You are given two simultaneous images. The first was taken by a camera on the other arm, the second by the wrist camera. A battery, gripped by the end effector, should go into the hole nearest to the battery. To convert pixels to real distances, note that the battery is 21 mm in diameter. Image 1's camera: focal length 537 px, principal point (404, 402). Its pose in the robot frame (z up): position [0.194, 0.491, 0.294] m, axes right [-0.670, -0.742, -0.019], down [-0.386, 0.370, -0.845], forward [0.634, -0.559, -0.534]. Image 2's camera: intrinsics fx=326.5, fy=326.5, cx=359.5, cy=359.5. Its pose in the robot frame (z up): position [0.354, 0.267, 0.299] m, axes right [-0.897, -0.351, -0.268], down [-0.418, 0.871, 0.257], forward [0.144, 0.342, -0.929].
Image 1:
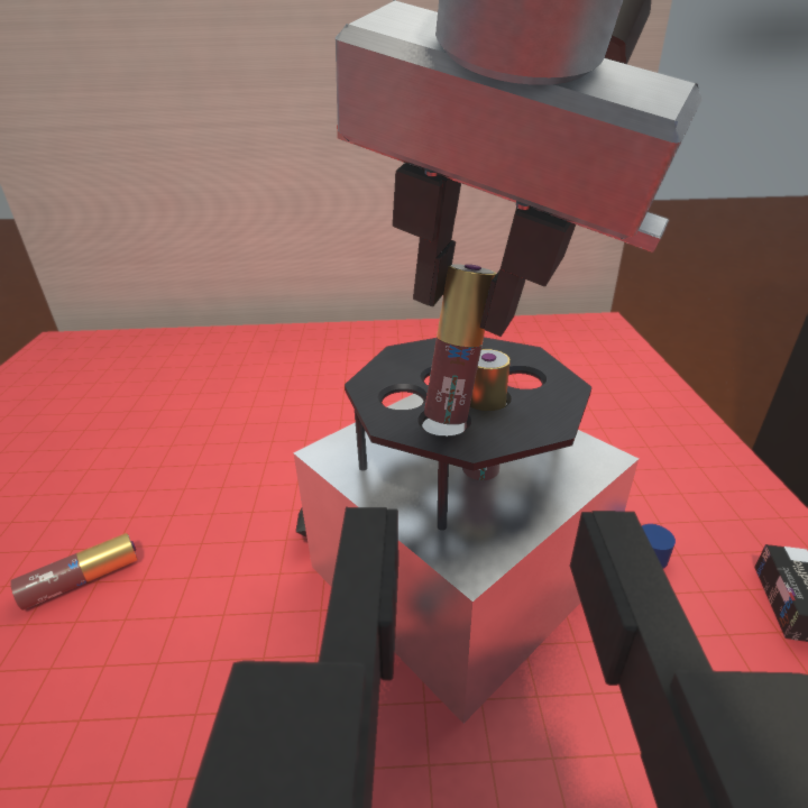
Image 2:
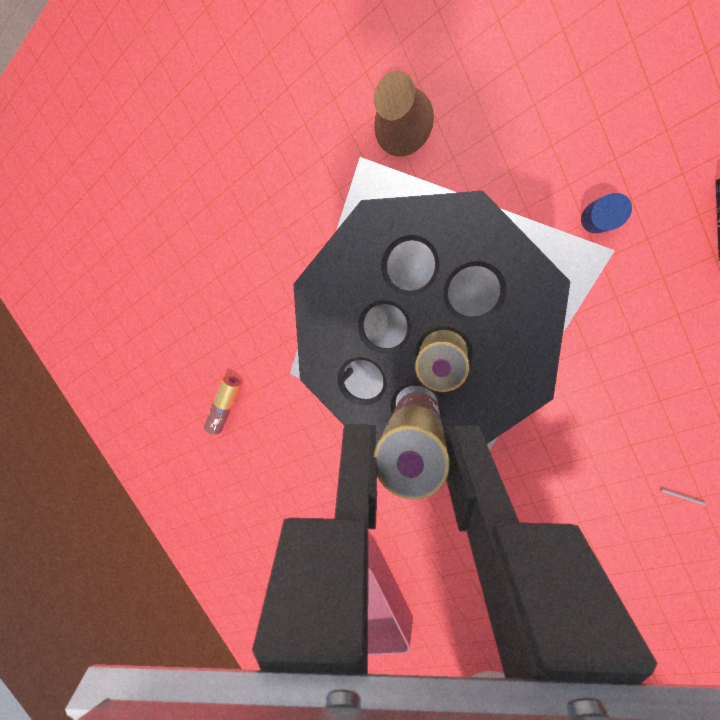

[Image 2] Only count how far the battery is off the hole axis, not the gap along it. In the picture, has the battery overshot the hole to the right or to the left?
It has overshot to the right.
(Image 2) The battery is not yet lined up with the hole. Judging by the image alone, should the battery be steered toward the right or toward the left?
Toward the left
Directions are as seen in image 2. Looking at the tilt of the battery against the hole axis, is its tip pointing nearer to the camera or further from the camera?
Further
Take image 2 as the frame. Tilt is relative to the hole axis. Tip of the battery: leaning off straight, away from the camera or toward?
Away
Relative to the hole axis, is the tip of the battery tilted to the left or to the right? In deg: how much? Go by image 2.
1.2 degrees left
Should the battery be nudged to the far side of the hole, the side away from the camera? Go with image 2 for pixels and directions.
No
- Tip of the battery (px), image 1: (445, 415)
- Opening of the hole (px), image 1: (444, 420)
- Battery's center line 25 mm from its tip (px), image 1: (454, 366)
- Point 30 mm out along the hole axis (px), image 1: (445, 365)
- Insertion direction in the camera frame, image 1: [0.02, 0.85, 0.53]
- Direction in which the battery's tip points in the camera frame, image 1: [-0.14, 0.92, 0.38]
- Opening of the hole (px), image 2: (416, 408)
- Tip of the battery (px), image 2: (417, 412)
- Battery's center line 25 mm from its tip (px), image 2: (415, 425)
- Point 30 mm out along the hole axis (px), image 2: (408, 436)
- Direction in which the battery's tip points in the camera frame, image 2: [0.20, -0.04, 0.98]
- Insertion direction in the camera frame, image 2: [0.27, -0.26, 0.93]
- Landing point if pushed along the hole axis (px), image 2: (418, 410)
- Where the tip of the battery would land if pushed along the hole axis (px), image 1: (445, 421)
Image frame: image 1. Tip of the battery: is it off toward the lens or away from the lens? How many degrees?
Toward the lens, 10.5°
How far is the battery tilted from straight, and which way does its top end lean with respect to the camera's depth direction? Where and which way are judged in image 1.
10.5 degrees, top end away from the camera
